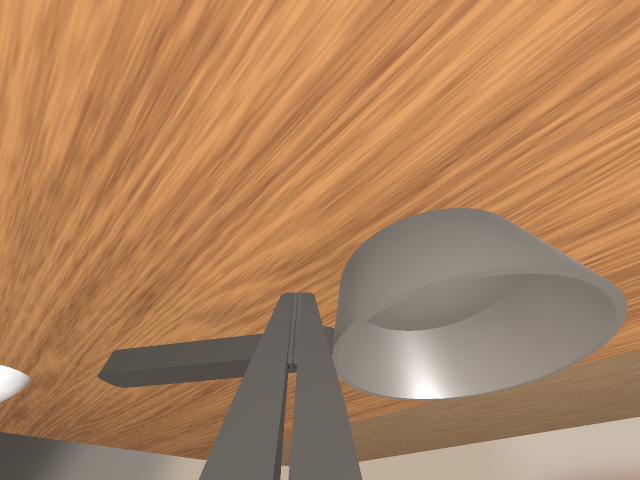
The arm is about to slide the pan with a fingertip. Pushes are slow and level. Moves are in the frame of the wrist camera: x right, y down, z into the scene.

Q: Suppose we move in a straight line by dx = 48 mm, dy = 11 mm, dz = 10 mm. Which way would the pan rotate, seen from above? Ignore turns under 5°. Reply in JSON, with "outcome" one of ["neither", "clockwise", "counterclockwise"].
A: {"outcome": "neither"}
